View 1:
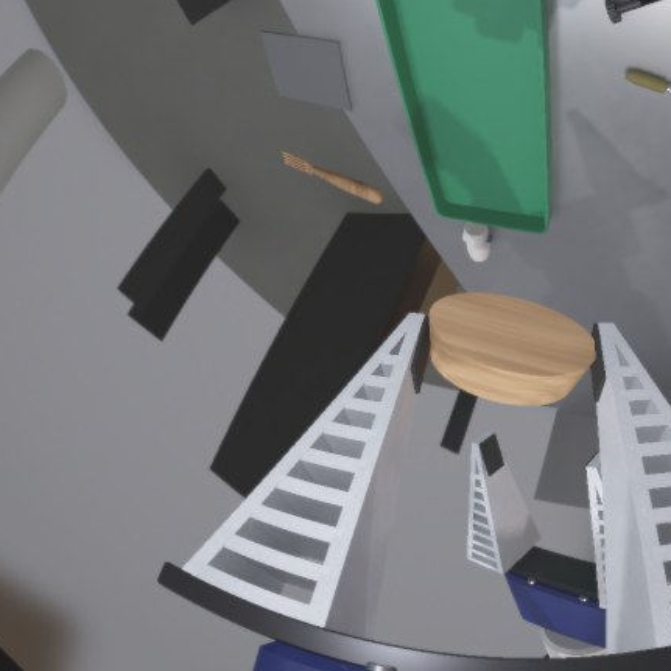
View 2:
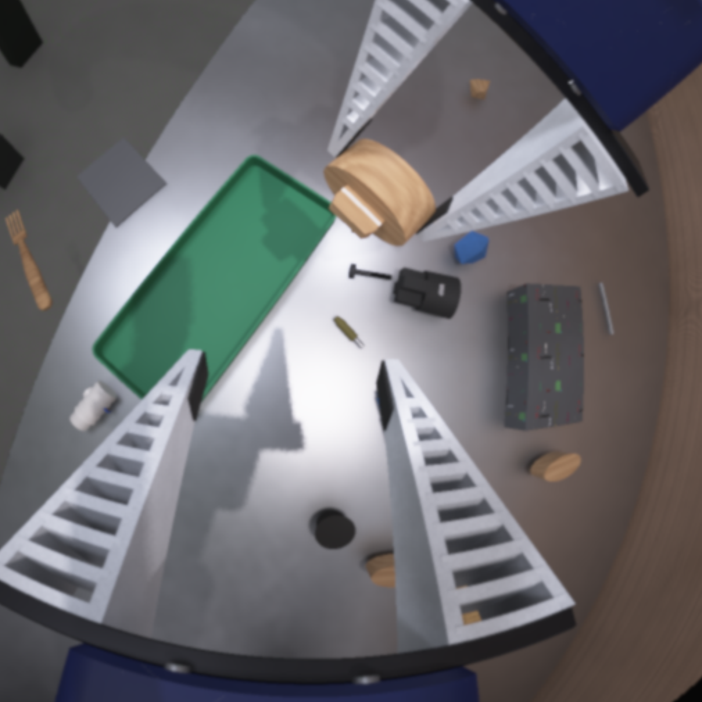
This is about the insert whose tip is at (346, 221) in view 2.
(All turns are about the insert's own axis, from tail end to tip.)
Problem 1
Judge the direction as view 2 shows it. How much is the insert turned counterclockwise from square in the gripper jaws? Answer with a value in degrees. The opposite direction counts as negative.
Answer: 10
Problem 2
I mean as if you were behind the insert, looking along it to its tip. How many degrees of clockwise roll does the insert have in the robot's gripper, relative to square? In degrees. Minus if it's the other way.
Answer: 10
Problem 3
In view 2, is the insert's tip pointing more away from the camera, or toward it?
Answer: toward
